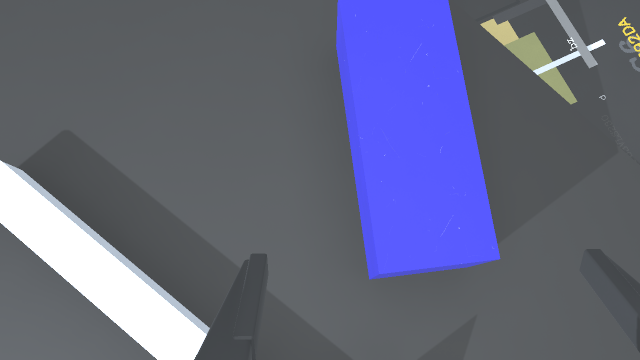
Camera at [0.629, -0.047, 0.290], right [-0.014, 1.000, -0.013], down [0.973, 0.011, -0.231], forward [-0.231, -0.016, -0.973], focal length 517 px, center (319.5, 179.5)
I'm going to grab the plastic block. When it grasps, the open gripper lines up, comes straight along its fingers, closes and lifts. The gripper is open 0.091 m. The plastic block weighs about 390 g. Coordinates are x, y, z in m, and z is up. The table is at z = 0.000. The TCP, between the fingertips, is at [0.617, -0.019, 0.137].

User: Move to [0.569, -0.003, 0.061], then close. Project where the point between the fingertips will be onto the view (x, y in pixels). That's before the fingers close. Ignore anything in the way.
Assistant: [424, 167]

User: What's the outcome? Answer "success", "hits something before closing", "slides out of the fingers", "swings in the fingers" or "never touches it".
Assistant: never touches it

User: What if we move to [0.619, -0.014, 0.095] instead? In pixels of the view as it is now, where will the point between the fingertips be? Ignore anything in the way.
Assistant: [415, 275]

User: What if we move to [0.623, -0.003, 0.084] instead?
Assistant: [438, 288]

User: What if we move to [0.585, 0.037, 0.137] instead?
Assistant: [603, 156]
